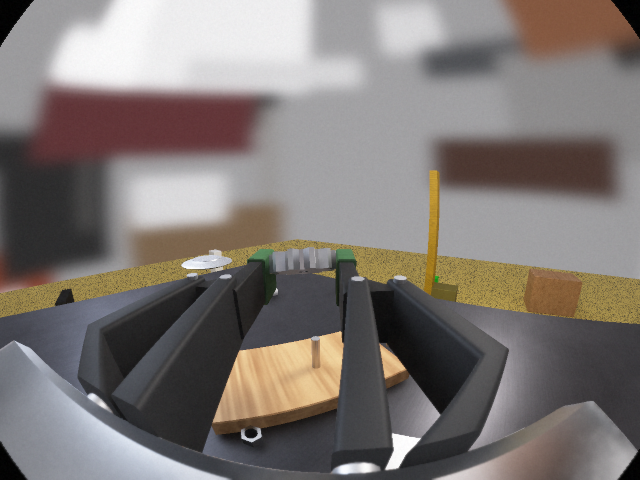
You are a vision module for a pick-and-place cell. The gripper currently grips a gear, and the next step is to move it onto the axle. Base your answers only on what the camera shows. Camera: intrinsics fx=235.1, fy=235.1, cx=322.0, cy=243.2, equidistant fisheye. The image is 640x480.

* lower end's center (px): [303, 271]
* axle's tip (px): [315, 338]
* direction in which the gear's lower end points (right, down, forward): [0.08, 0.98, -0.19]
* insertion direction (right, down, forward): [0.01, 0.99, 0.16]
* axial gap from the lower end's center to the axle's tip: 40 mm
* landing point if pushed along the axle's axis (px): [305, 337]
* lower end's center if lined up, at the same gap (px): [314, 272]
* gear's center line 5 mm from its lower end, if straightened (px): [303, 262]

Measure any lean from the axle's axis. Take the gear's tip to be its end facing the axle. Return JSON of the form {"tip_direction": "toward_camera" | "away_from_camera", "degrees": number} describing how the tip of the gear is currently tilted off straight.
{"tip_direction": "toward_camera", "degrees": 21}

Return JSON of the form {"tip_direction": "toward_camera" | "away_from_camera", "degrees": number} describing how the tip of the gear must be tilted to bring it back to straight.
{"tip_direction": "away_from_camera", "degrees": 21}

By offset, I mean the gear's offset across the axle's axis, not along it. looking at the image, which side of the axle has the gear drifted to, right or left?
left

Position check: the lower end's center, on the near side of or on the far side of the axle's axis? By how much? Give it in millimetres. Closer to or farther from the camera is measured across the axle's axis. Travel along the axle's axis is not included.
1 mm to the far side

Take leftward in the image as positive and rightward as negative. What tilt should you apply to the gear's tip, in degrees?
3°
